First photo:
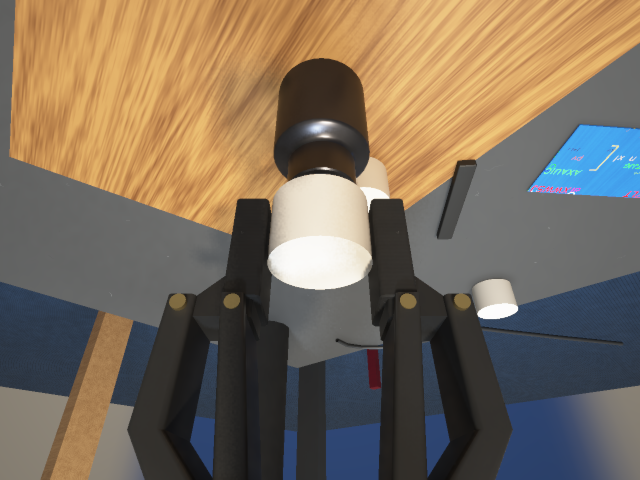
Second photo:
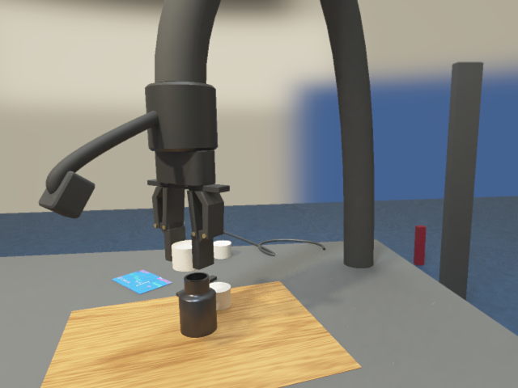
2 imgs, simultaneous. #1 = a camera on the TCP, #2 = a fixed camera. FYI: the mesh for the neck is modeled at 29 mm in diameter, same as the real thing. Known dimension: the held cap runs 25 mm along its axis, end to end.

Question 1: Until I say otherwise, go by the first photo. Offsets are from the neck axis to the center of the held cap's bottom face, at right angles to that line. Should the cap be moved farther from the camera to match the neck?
Yes
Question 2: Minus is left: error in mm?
-0.7 mm
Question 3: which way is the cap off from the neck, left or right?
left
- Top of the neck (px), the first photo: [321, 193]
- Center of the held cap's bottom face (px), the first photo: [319, 206]
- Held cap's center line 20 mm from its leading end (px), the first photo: [320, 252]
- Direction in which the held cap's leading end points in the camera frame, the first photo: [0.00, -0.83, 0.56]
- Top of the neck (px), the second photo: [196, 276]
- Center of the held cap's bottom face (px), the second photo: [188, 266]
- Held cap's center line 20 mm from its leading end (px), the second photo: [188, 248]
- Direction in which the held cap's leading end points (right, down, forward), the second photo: [0.01, 0.99, 0.15]
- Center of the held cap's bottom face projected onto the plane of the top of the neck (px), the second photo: [189, 279]
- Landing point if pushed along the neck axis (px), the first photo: [319, 174]
